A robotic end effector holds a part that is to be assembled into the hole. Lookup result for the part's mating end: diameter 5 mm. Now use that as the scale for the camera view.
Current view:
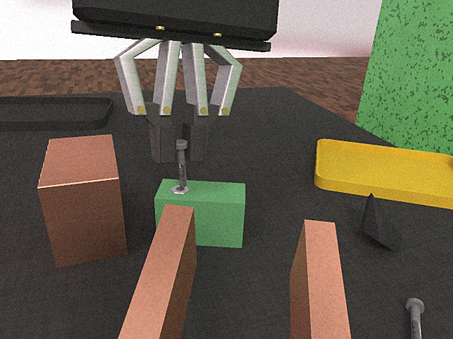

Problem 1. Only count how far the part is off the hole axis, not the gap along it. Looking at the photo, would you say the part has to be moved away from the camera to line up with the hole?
Yes
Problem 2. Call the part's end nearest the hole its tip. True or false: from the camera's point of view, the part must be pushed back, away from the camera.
True
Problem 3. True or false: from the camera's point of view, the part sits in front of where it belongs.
True
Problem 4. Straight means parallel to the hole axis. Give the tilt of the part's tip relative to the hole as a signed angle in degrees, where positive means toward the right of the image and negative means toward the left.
+2.7°
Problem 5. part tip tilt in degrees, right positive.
2.7
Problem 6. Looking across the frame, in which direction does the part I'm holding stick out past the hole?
To the right.
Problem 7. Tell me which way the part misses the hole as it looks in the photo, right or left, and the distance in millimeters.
Right, 2.2 millimeters
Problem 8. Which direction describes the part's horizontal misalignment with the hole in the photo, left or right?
Right
